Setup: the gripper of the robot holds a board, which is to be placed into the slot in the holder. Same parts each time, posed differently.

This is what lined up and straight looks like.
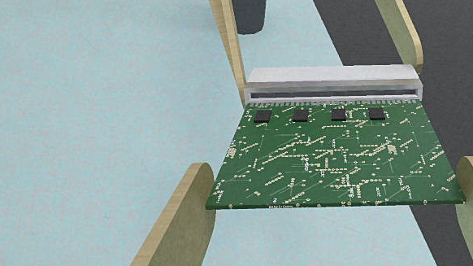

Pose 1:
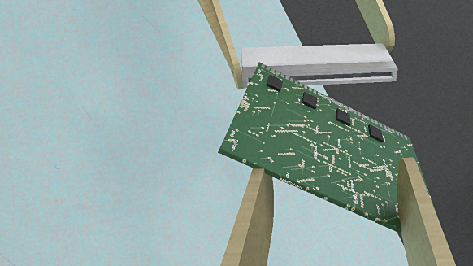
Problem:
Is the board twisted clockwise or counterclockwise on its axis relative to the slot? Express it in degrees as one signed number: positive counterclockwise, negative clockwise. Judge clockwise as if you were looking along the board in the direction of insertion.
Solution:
-27

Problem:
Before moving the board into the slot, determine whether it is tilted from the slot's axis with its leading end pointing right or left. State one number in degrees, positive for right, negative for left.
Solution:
+6

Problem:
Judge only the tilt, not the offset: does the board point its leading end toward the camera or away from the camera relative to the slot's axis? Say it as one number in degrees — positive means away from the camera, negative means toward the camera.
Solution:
+13

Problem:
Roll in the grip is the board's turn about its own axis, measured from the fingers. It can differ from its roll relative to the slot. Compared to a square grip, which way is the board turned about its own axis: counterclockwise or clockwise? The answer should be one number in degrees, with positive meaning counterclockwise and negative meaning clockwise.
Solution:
-30

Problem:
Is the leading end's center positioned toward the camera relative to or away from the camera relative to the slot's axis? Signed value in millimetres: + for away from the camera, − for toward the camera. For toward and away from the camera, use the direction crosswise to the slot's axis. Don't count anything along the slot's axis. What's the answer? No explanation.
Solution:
-10

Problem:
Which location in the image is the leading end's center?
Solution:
(336, 102)

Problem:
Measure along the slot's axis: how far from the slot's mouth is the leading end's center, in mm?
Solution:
37 mm
